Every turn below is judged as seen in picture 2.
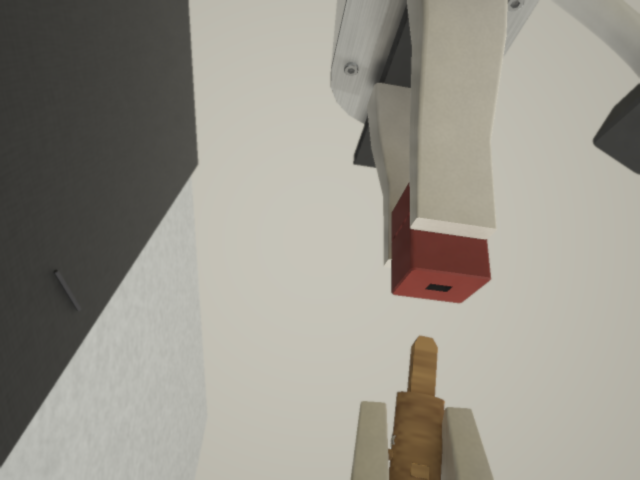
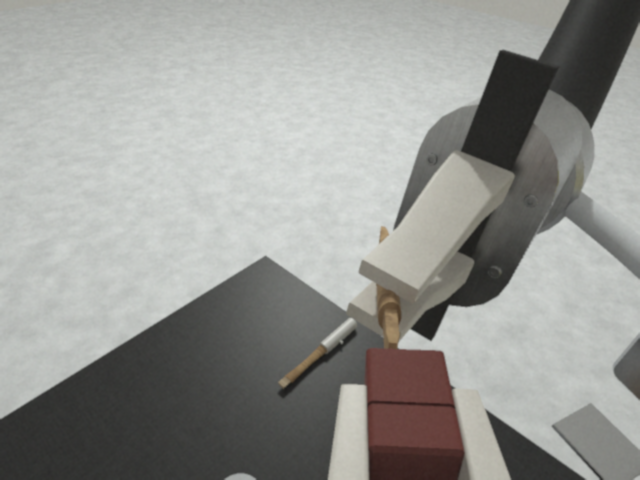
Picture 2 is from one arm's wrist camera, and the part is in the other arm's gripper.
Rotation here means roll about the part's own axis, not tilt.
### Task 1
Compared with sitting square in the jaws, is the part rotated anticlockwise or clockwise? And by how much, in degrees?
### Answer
9 degrees anticlockwise
